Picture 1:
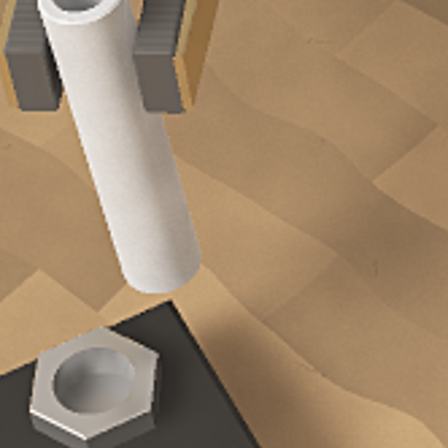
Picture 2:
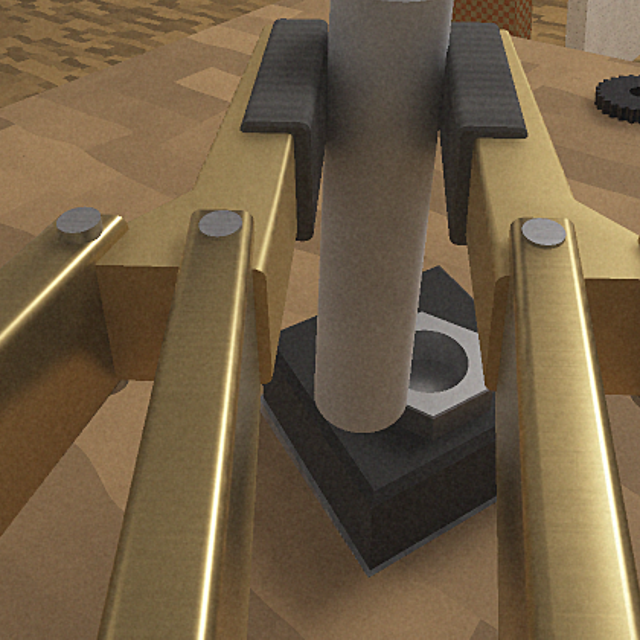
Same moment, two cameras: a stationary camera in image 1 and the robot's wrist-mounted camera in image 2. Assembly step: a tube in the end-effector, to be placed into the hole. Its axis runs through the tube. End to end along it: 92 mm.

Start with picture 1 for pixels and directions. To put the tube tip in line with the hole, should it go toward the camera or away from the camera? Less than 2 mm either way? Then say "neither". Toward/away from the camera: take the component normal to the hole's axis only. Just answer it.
toward

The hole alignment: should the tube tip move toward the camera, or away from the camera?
toward

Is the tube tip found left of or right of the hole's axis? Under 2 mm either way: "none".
right

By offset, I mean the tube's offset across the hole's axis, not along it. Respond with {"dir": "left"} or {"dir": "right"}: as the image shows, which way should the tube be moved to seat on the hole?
{"dir": "left"}

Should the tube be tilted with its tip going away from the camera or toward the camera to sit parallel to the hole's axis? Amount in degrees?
0.9° away

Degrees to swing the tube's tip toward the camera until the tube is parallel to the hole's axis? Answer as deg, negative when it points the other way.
-0.9
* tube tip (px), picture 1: (162, 262)
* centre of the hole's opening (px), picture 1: (93, 380)
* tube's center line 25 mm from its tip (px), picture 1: (141, 193)
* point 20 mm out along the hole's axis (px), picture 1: (79, 328)
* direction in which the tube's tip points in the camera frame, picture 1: [0.16, 0.65, 0.74]
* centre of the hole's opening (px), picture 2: (427, 360)
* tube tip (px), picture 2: (360, 394)
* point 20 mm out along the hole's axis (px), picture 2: (430, 296)
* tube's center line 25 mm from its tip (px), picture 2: (367, 302)
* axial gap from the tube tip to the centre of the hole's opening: 15 mm
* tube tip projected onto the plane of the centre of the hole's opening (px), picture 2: (360, 443)
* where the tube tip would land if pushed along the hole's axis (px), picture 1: (171, 302)
